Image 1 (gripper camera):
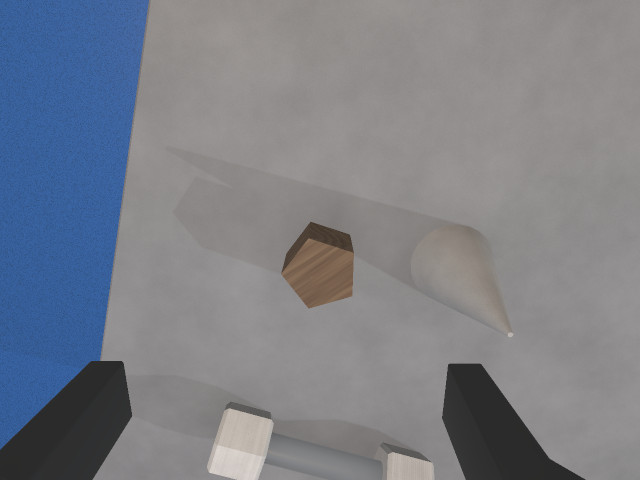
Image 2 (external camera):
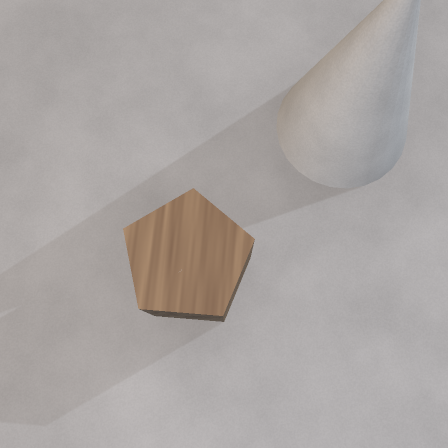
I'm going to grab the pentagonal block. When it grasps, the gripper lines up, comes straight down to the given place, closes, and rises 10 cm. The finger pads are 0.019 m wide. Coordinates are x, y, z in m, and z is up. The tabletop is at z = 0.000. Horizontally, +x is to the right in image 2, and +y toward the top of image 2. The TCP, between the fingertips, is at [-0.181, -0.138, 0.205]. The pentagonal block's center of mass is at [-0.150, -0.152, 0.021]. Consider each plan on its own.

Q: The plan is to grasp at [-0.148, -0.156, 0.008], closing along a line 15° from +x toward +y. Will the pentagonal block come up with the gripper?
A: Yes

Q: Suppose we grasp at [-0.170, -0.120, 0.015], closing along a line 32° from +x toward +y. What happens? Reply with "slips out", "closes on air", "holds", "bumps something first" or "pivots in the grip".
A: closes on air

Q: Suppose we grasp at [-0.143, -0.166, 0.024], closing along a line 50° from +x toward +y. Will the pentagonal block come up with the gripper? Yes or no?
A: Yes

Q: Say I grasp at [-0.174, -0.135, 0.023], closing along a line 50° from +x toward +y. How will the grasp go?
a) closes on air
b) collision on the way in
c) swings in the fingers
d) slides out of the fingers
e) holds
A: d

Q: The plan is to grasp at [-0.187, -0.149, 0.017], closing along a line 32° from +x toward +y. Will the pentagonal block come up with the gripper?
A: No

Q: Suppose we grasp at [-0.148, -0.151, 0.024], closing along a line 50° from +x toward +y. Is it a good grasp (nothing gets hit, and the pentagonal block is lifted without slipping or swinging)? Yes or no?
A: Yes

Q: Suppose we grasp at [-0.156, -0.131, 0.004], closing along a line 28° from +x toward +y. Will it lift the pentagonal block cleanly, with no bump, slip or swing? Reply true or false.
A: true

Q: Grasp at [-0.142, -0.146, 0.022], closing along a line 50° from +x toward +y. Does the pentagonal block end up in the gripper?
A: Yes.

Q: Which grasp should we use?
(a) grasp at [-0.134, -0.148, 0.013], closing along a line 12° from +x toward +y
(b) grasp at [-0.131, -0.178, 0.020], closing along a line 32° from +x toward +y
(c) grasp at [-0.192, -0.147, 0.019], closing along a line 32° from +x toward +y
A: (a)
